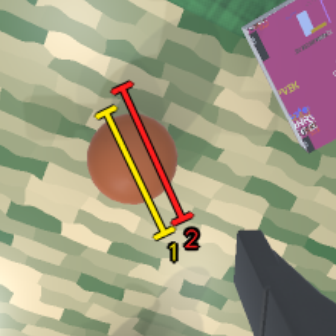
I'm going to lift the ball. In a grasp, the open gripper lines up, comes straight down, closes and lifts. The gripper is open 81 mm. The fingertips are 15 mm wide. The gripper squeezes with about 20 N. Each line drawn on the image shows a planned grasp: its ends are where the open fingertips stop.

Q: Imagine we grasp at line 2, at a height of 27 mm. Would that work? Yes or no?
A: Yes
